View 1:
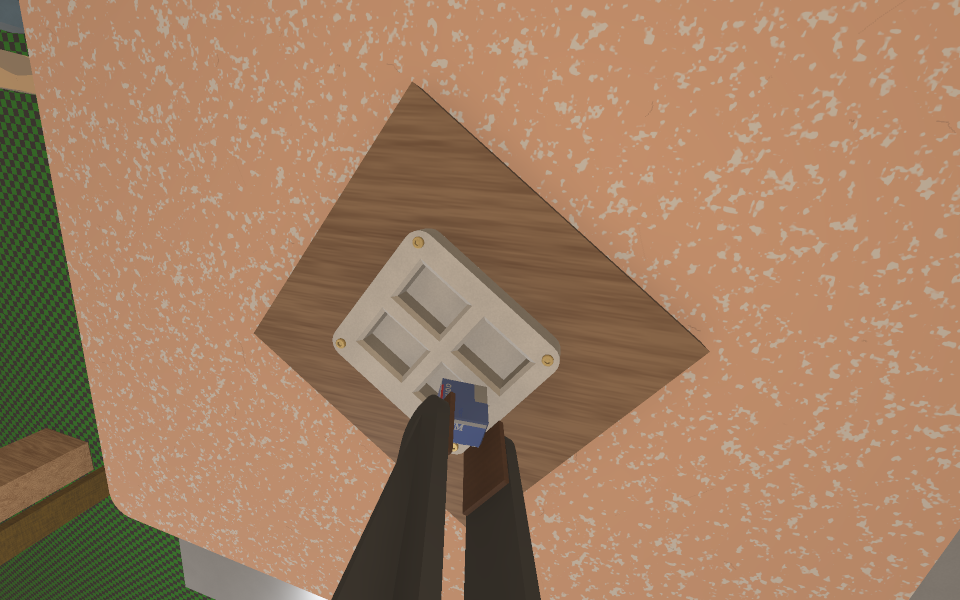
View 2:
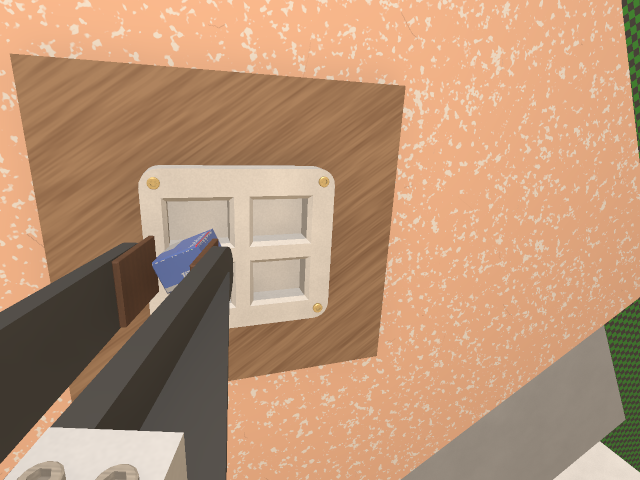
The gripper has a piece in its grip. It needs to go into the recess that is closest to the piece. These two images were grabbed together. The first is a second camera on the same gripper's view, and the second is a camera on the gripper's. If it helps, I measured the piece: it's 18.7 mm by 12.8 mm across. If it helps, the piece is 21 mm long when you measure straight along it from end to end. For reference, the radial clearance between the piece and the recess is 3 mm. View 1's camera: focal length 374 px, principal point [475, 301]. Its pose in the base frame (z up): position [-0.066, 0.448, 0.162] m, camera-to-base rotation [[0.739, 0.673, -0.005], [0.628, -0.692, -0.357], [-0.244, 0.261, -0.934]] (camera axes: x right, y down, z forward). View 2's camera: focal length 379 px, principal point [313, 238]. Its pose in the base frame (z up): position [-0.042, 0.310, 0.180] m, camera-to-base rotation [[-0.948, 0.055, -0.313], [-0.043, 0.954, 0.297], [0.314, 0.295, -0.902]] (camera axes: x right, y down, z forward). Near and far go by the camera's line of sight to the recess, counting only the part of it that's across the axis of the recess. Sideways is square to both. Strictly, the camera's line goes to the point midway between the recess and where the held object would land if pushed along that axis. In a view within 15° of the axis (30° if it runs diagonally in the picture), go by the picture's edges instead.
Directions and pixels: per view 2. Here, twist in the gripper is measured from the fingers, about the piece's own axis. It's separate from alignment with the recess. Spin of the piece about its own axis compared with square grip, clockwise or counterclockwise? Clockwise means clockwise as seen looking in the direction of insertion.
Counterclockwise
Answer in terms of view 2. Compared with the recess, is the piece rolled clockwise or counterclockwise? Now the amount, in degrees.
24° counterclockwise
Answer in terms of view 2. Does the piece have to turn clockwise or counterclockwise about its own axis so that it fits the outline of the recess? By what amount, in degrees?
24° clockwise
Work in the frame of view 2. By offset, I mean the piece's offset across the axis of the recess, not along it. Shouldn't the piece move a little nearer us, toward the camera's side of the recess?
Yes
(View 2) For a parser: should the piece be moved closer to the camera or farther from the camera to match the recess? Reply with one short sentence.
It should be moved closer to the camera.
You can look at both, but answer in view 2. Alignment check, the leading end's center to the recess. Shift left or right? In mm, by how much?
2 mm right
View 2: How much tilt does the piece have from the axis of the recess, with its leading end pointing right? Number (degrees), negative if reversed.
+19
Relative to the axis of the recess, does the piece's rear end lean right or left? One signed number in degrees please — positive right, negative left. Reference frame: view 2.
-19
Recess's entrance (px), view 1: [450, 398]
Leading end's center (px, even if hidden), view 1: [461, 393]
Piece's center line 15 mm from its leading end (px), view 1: [460, 419]
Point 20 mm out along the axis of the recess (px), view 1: [434, 424]
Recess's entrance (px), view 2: [199, 224]
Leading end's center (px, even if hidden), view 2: [199, 250]
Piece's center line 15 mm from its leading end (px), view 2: [187, 263]
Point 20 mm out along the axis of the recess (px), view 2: [202, 238]
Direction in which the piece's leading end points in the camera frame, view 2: [0.01, -0.30, 0.95]
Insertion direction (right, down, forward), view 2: [-0.31, -0.30, 0.90]
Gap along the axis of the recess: 5 mm
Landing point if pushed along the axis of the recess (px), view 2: [198, 246]
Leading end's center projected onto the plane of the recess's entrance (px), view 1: [464, 387]
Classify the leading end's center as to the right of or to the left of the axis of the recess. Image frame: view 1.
Right
